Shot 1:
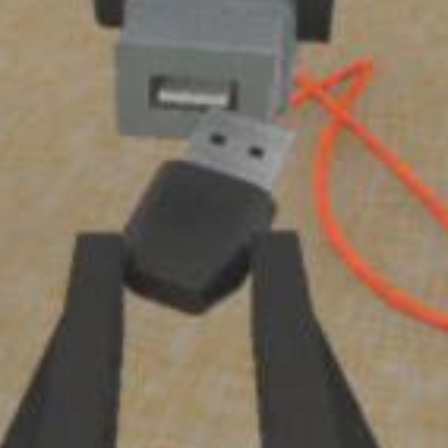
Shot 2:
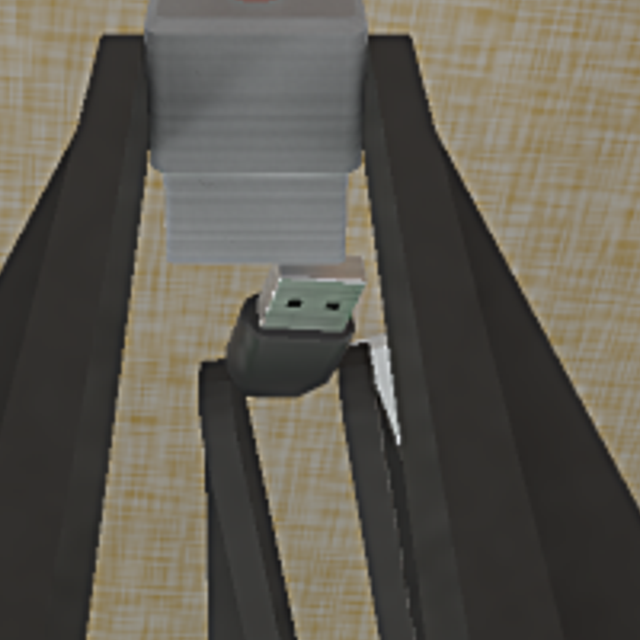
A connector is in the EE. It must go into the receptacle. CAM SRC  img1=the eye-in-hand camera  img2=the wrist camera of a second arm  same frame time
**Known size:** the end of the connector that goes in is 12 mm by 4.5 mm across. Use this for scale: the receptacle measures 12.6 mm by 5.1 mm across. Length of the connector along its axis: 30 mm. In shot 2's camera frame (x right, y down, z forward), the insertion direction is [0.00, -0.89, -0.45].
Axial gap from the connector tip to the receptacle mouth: 6.2 mm
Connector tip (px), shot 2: [322, 265]
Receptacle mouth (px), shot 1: [192, 95]
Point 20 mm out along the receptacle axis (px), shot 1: [167, 162]
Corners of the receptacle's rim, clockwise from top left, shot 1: [147, 74], [238, 81], [237, 115], [147, 108]

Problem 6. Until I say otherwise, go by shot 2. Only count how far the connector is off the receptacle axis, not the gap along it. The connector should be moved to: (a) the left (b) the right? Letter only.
a
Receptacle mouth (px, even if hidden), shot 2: [256, 232]

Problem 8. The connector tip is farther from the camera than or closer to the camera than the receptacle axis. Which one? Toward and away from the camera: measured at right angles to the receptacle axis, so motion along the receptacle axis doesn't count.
Farther

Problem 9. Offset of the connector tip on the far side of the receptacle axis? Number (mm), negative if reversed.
1.6

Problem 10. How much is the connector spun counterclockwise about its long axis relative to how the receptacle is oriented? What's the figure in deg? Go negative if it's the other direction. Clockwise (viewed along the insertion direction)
-7.2
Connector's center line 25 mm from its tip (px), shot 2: [277, 365]
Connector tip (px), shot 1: [250, 129]
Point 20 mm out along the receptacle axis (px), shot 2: [256, 354]

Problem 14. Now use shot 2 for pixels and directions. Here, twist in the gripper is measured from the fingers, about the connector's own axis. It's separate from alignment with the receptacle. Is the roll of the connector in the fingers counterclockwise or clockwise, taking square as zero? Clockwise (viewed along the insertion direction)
Clockwise
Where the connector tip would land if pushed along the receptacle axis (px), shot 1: [255, 109]
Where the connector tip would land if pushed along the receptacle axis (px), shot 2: [323, 226]

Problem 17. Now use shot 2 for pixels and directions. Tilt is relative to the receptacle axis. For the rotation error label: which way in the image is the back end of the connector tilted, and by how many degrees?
Left, 13.6°

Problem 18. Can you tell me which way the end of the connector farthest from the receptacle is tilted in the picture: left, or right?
Left

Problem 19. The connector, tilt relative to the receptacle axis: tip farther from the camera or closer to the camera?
Closer

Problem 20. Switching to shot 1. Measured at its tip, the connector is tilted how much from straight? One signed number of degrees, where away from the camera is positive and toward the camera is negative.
-20.2°
